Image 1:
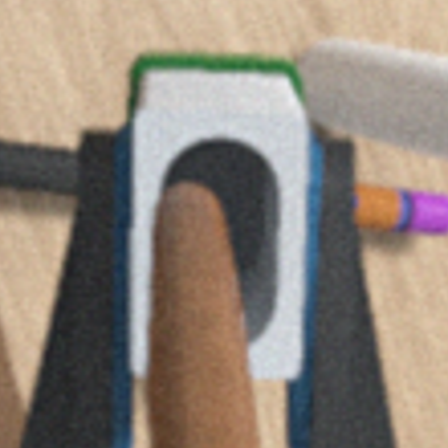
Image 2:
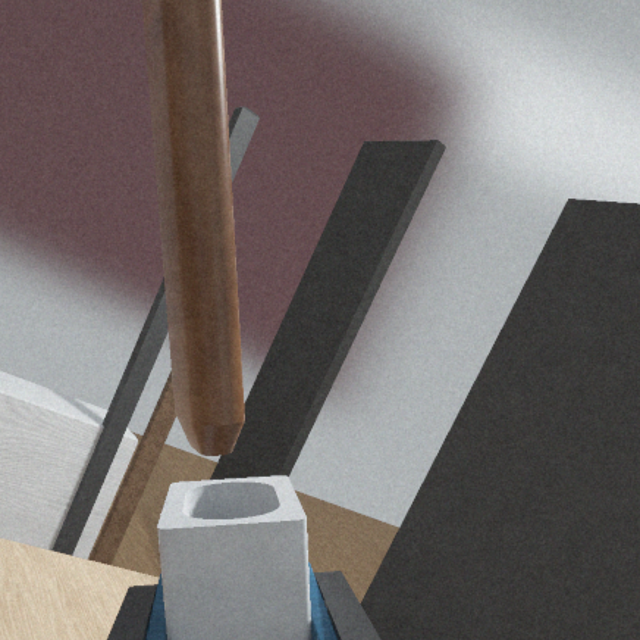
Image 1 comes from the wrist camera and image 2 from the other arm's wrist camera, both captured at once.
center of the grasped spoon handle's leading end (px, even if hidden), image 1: [198, 259]
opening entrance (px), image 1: [219, 246]
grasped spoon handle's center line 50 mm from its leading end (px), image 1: [206, 416]
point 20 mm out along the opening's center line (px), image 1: [223, 288]
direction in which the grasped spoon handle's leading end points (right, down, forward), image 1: [-0.10, -0.30, 0.95]
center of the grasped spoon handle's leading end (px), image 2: [210, 448]
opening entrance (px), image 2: [230, 498]
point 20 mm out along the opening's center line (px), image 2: [219, 331]
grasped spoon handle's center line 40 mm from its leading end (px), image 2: [185, 80]
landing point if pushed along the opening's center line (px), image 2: [214, 499]
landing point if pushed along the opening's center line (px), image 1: [197, 246]
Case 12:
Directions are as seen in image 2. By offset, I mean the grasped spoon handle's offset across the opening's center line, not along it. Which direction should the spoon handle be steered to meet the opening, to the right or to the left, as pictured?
It should be steered to the right.
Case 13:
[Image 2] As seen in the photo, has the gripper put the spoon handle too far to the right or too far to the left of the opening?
It has put it too far to the left.
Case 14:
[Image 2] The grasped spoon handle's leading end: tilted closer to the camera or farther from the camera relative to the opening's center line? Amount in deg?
farther, 2 degrees
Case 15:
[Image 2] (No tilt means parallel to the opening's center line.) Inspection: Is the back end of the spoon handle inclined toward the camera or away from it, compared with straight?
The back end is inclined 2° toward the camera.
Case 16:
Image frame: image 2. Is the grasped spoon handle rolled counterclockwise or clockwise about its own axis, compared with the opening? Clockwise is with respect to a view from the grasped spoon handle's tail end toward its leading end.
counterclockwise
